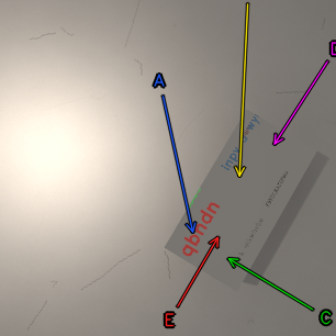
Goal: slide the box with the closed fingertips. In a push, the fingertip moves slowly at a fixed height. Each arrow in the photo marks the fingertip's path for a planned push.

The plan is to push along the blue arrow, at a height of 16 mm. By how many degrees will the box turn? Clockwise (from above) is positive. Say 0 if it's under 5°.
-21

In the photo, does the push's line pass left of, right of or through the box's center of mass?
Left of it

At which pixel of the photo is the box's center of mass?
[240, 197]

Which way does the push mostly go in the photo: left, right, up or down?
down

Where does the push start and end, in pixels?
From [162, 95] to [192, 231]
